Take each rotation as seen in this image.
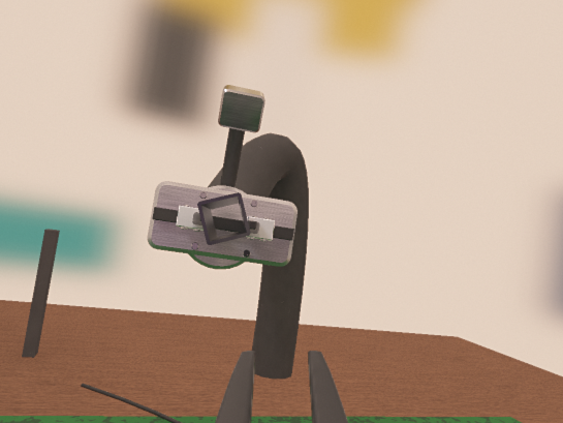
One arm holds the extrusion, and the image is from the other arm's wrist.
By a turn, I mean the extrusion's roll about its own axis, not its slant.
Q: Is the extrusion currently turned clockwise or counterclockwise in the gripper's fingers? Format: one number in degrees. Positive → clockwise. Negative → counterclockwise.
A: -22
